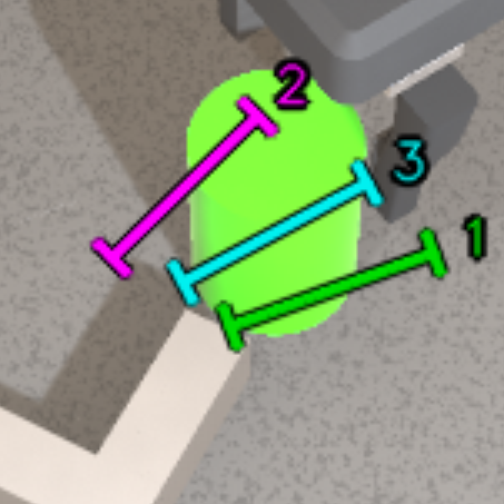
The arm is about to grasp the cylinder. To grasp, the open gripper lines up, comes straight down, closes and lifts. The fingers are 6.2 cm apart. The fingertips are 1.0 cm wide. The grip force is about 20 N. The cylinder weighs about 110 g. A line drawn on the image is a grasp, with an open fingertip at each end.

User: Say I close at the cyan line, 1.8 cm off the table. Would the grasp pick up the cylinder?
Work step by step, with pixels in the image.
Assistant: Open fingertips: [182, 282] and [367, 182]
Way in: clear.
The fingers overlap it by 4.8 cm from their tips.
Width at the pads: 4.7 cm
Once gripped, the pads press on it head-on.
Weight: about 110 g
Center of mass: [274, 205], 0.0 cm horizontally from the middle of where it's gripped
The pads can hold that.
Answer: Yes
